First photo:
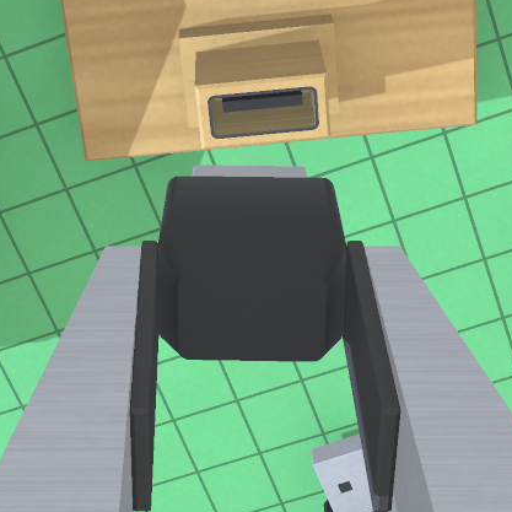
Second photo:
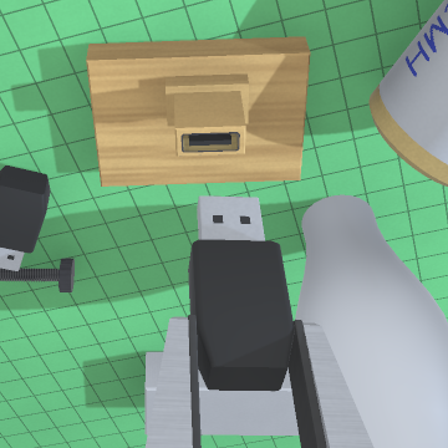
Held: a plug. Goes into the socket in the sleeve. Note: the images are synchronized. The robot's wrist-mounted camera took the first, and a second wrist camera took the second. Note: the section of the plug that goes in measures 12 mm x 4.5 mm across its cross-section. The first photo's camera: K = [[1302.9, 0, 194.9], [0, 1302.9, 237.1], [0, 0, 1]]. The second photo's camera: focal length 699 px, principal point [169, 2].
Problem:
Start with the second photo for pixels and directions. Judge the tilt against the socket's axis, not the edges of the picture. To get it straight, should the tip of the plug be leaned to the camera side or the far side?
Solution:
Lean it 6° to the far side.

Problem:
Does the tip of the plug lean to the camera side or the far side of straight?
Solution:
It leans to the camera side, by 6°.

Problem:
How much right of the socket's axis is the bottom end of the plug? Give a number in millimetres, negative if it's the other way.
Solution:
2.3

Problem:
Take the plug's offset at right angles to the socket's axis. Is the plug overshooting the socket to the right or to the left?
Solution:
right

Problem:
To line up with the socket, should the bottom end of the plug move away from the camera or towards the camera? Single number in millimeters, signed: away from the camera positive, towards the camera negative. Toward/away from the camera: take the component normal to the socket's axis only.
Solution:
0.6

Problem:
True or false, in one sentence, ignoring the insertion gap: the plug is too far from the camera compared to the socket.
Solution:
False, it is not too far from the camera.

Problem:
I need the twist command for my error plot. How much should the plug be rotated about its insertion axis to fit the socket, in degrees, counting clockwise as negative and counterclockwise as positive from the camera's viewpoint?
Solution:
6°
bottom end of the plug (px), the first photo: [249, 185]
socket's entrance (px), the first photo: [263, 112]
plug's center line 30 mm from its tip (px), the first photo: [251, 297]
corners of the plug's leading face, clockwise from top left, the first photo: [193, 164], [305, 165], [304, 205], [193, 204]
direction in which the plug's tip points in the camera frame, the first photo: [0.03, -0.36, 0.93]
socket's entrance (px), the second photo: [210, 142]
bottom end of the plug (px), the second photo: [227, 202]
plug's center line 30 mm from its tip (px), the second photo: [243, 351]
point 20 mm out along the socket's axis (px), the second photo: [216, 210]
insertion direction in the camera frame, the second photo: [-0.01, -0.51, 0.86]
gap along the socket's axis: 18.9 mm
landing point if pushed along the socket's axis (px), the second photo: [220, 139]
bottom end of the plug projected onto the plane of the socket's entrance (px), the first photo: [245, 120]

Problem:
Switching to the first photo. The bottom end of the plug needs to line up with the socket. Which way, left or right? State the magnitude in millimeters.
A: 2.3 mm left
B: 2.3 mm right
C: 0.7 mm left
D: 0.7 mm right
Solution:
B

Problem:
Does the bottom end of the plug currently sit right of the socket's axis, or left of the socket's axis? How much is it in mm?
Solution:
left, 2.3 mm
